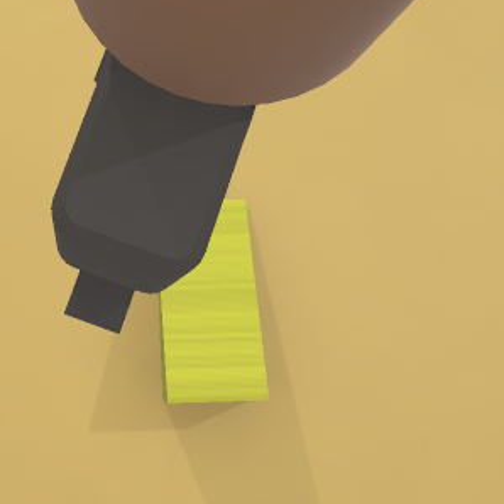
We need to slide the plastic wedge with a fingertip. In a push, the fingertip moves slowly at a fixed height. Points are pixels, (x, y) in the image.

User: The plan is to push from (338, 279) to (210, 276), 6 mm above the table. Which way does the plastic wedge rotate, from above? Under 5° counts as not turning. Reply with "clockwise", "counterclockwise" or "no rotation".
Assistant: counterclockwise
